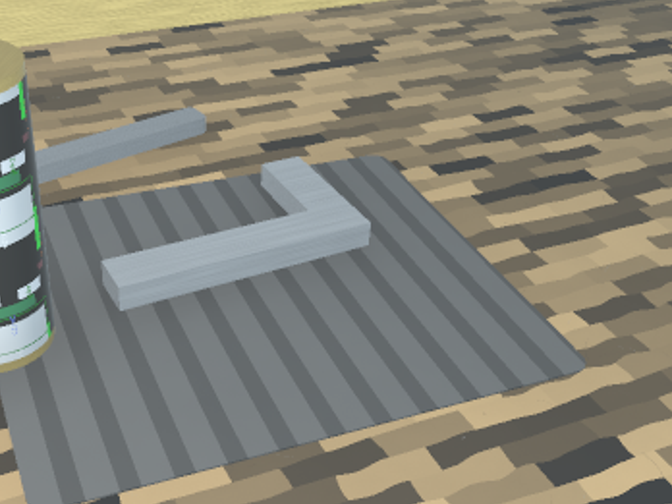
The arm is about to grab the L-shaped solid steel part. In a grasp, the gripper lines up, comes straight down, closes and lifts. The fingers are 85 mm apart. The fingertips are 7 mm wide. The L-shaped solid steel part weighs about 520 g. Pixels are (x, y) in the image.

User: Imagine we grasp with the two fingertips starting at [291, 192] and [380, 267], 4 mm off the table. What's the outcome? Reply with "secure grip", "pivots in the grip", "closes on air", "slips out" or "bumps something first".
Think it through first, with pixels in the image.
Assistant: Way in: a finger hits the L-shaped solid steel part at [295, 176].
Answer: bumps something first
